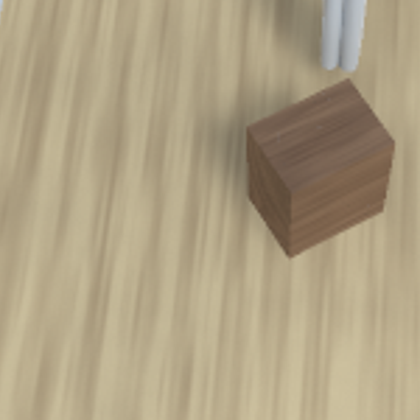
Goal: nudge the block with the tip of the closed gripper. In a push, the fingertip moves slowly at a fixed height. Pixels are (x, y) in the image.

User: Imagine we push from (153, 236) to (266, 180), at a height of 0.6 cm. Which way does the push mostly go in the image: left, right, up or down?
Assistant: right

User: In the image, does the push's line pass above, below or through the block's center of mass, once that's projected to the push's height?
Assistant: Above it

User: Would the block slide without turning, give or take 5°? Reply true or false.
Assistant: false
